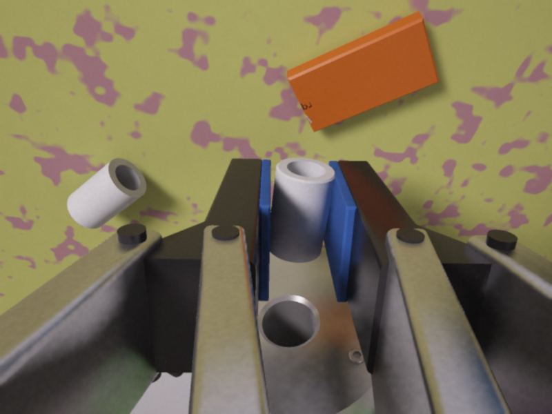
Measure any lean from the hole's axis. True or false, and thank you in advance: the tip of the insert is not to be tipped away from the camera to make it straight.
False
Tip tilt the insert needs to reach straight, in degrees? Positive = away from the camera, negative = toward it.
+13°
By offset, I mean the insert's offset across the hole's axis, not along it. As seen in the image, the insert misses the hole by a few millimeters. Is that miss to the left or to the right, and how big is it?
To the right, 2.5 mm
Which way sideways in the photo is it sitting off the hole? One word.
right
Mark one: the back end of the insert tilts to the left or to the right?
right
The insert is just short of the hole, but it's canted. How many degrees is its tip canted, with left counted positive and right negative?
+9°
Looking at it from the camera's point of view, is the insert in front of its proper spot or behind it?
behind
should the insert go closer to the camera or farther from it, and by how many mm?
closer to the camera, 2.5 mm
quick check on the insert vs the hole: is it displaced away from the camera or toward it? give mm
away from the camera, 2.5 mm
